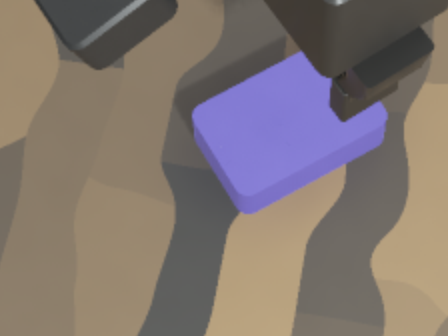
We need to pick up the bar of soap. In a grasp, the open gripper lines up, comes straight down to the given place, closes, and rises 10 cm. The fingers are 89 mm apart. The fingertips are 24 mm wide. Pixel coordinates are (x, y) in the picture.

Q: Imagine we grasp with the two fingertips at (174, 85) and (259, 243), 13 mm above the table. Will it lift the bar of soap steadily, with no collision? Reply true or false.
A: true
